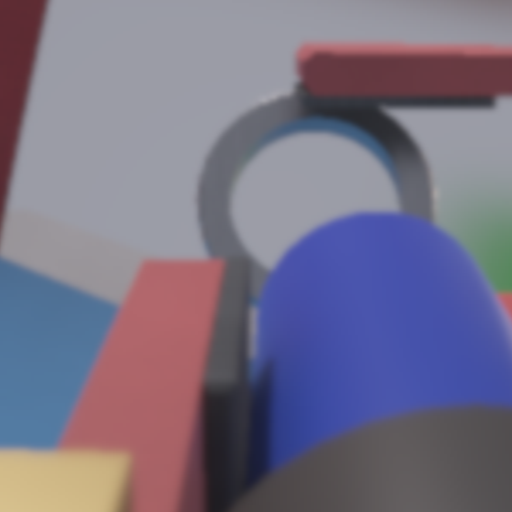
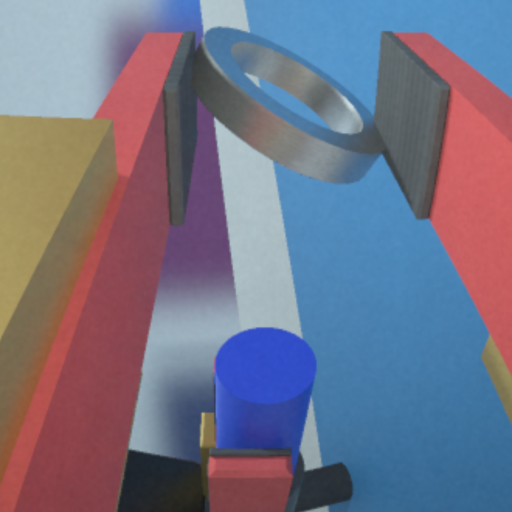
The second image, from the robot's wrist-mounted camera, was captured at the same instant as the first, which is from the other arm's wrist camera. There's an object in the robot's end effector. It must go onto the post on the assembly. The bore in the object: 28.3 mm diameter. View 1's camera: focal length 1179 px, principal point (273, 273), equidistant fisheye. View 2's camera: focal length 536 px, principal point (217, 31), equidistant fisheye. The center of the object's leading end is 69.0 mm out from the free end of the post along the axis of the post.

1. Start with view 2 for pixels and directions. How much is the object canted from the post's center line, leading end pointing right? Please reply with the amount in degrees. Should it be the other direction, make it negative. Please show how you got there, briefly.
Leading end at (279, 114)
10 mm back along its center line: (308, 70)
If it were straight, that would be at (281, 64)
The difference has a component of 26.8 px right
At about 5.54 px/mm, that's 26.8 / 5.54 = 4.8 mm
Its tail end leans asin(4.8 / 10) = 29° that way, so its leading end points left
So: -29

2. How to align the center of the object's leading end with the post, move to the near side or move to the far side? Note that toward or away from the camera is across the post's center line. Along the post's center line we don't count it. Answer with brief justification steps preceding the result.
View 2: leading end at (279, 114), post at (265, 363)
View 1: leading end at (316, 199), post at (375, 328)
Let g be the gap along the axis, d the offset away from view 2's camera, and s the offset to the right in view 2
s ≈ -0.4 mm
In view 2 it looks 44.9 mm out along the axis: 0.6 g + 0.8 d = 44.9
In view 1 it looks -4.2 mm across the axis (right is positive): -0.99 d - 0.16 s = -4.2
Solving: g = 69.1 mm, d = 4.3 mm
So: Near side

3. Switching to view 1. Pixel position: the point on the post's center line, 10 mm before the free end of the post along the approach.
(369, 301)

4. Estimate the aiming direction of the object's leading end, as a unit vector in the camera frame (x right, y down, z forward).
[0.00, -0.24, -0.97]

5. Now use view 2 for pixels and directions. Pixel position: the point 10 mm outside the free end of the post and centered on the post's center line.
(267, 339)

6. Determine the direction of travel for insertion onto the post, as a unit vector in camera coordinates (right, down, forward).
[0.01, 0.95, 0.30]

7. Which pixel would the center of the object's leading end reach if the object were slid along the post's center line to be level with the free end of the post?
(265, 350)

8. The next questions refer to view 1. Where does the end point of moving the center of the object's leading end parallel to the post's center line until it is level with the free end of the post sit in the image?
(334, 328)
